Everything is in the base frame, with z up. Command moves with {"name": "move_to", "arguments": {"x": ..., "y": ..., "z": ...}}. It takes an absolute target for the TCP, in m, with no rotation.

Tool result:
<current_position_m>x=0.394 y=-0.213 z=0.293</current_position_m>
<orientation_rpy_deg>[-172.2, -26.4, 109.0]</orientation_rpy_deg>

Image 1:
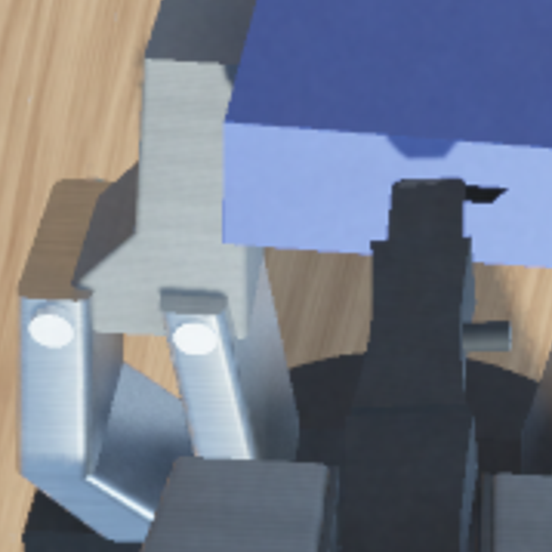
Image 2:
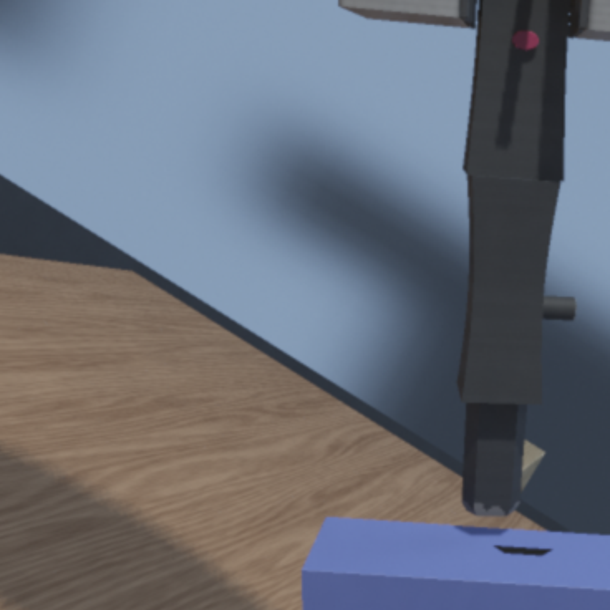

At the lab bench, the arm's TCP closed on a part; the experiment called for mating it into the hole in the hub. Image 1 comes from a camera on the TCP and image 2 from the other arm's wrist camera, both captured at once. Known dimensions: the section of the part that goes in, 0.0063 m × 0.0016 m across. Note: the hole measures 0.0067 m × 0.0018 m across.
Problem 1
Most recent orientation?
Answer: [-172.2, -26.4, 109.0]
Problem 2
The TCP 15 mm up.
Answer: {"name": "move_to", "arguments": {"x": 0.394, "y": -0.213, "z": 0.308}}
